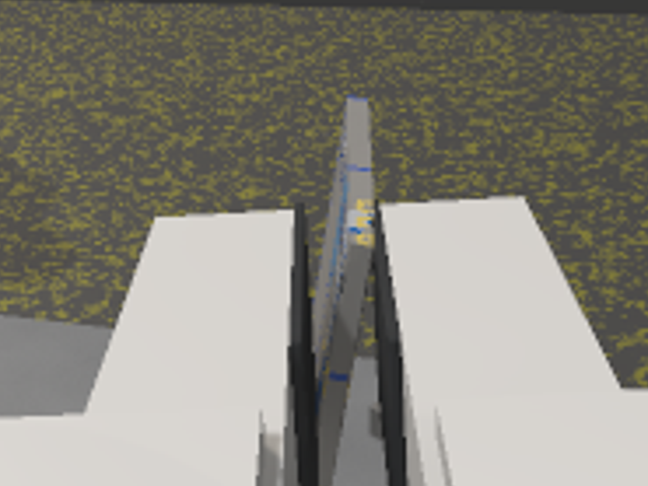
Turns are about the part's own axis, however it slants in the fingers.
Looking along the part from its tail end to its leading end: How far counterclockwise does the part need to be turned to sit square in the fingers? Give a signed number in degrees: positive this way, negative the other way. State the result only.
11
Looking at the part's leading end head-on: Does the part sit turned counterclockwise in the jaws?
Yes
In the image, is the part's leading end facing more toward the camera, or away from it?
Away
